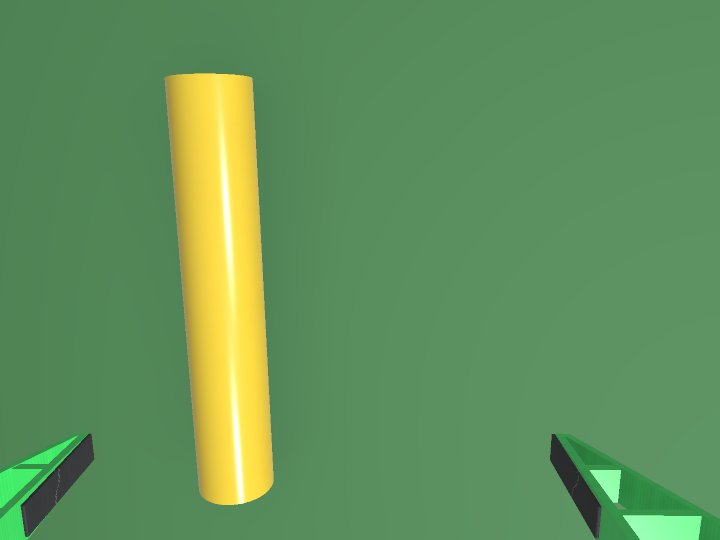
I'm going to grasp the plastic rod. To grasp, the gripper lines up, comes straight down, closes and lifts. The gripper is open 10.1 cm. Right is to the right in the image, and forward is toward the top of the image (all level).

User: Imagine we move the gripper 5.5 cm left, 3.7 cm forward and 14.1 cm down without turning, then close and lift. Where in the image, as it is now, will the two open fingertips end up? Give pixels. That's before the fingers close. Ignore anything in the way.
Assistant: (105, 206) and (333, 205)

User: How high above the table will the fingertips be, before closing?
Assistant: 1.4 cm

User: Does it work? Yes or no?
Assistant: Yes
